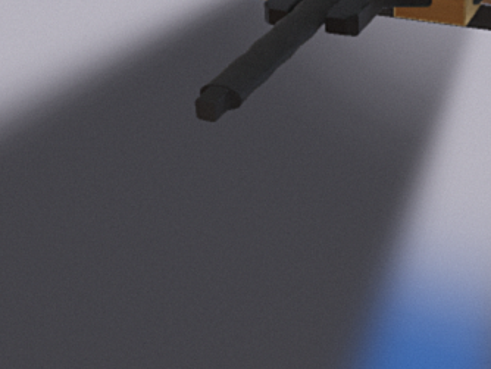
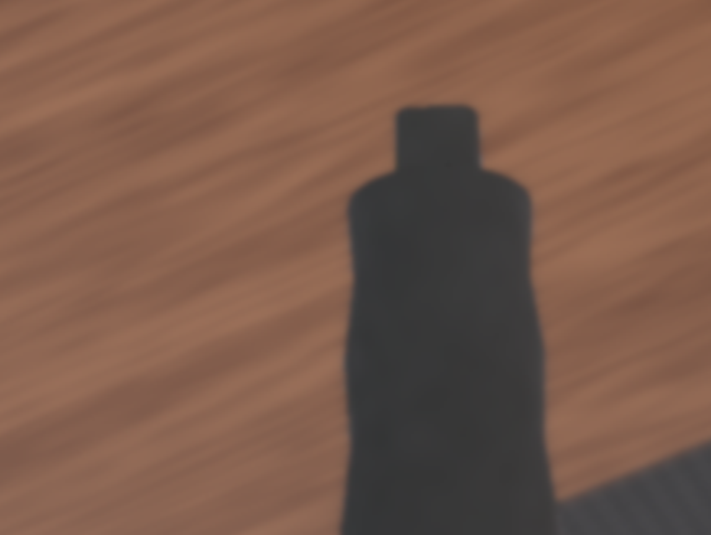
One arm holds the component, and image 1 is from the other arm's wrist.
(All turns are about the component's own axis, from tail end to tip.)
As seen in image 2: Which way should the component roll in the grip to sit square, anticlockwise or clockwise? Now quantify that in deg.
0 degrees
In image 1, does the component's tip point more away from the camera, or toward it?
toward
